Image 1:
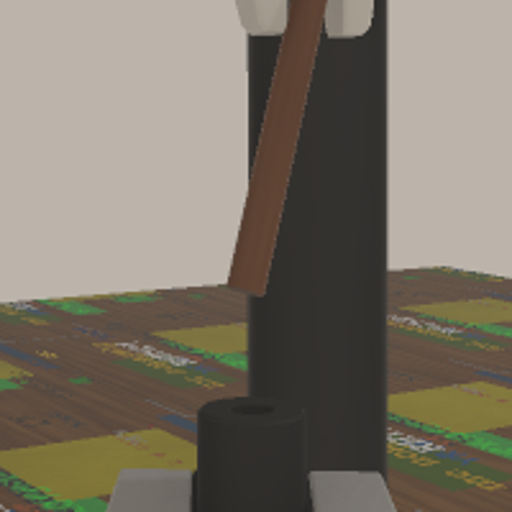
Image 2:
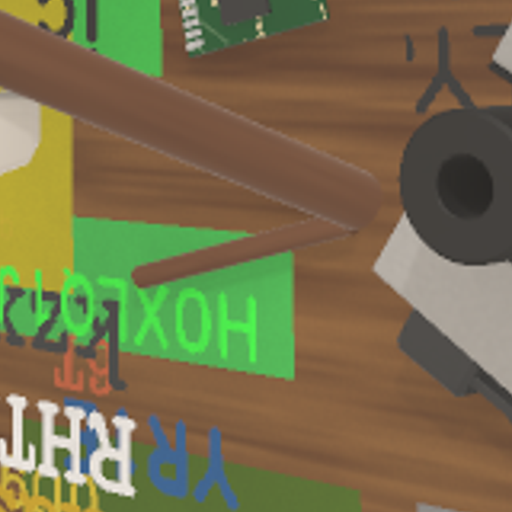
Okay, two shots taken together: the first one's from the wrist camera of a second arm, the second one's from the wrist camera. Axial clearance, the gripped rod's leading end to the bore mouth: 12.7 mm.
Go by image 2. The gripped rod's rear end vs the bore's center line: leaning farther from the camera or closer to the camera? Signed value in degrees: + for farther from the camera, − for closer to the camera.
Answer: 2
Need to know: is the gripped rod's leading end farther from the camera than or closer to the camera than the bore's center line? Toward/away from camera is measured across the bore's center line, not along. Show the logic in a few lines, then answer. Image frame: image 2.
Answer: Image 2: tip at (357, 200), bore at (463, 187)
Image 1: tip at (244, 291), bore at (251, 408)
Let g be the gap along the axis, d the offset away from image 2's camera, and s the offset downward in image 2
s ≈ 0.0 mm
In image 2 it looks 7.6 mm out along the axis: 0.52 g + 0.86 d = 7.6
In image 1 it looks 12.6 mm out along the axis: 0.97 g + 0.16 d - 0.16 s = 12.6
Solving: g = 12.8 mm, d = 1.1 mm
So: Farther
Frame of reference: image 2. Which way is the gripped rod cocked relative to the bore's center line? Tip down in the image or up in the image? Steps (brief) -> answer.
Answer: Tip at (357, 200)
30 mm back along its center line: (64, 76)
If it were straight, that would be at (77, 235)
The difference has a component of 161.2 px up in the image
At about 16.2 px/mm, that's 161.2 / 16.2 = 10.0 mm
Its rear end leans asin(10.0 / 30) = 19° that way, so its tip points down in the image
So: Down
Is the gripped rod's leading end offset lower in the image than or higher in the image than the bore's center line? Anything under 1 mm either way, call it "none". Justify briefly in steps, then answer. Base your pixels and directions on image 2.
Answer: Tip at (357, 200), bore at (463, 187)
Gap along the axis ≈ 12.7 mm
Pushed straight in, it lands at (449, 188)
Its miss has a component of 0.0 px down in the image
Scale that way ≈ 13.07 px/mm
Offset = 0.0 / 13.07 = 0.0 mm
So: none
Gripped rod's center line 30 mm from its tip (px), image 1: (299, 44)
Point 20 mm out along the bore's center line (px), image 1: (252, 227)
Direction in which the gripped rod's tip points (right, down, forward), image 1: [-0.23, 0.91, -0.34]
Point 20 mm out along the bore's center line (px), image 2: (312, 206)
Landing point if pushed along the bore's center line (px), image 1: (244, 406)
